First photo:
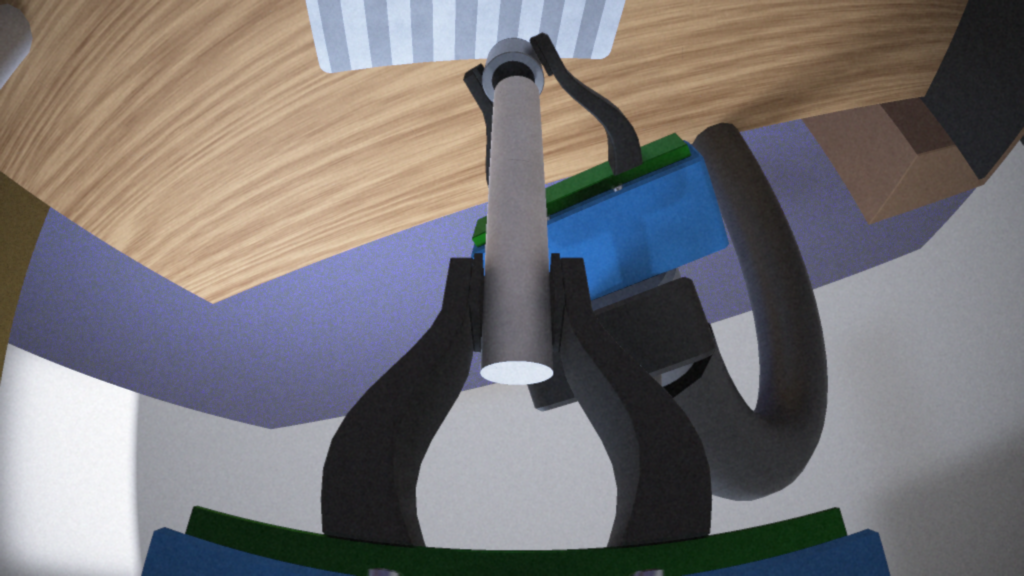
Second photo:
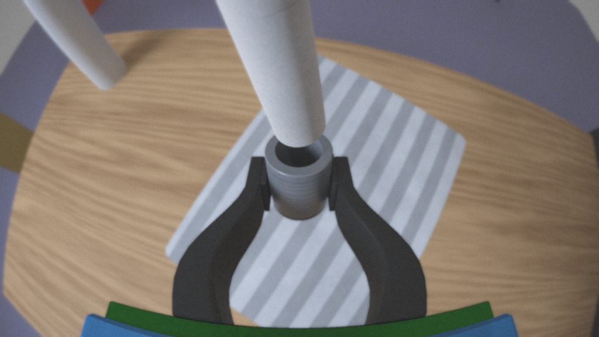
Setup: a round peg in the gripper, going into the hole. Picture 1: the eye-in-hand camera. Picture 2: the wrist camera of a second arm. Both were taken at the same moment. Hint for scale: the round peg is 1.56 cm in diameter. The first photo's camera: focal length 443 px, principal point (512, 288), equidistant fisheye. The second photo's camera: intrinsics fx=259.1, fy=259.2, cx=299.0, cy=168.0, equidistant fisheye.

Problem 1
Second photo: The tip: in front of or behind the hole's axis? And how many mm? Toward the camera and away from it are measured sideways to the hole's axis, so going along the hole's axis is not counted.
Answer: In front, 2 mm

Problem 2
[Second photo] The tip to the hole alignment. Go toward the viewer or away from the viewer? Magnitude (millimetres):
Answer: Away, 2 mm

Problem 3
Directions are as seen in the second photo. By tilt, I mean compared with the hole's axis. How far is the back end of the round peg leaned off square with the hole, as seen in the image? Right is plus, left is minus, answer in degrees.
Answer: -8°

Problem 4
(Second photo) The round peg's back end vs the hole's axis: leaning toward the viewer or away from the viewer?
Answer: Toward

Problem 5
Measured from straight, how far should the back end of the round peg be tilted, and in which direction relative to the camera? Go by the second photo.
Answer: 15°, away from the camera
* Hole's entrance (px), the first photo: (513, 81)
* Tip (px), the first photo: (516, 94)
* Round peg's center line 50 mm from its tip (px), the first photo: (516, 201)
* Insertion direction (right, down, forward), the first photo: [0.01, -0.68, 0.73]
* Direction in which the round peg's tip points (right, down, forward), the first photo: [0.01, -0.87, 0.50]
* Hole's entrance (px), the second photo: (298, 149)
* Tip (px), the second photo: (299, 124)
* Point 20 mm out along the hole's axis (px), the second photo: (297, 99)
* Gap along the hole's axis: 12 mm
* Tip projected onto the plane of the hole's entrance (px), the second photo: (299, 153)
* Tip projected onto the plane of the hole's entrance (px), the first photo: (516, 84)
